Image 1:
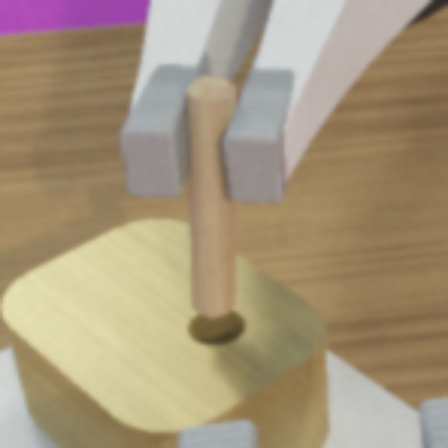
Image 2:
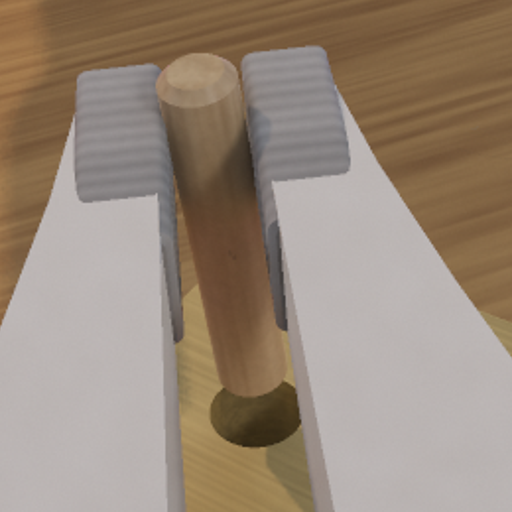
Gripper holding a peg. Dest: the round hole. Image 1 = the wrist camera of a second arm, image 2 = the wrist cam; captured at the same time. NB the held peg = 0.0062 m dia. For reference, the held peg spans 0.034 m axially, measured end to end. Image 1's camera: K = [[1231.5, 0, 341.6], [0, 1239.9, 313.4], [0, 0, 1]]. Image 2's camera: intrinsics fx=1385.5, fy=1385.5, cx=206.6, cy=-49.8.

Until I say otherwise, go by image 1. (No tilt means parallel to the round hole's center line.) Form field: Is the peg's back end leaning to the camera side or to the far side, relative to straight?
The back end leans 5° to the far side.
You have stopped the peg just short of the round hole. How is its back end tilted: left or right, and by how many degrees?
Right, 5°
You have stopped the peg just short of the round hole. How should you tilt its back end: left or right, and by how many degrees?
Left, 5°
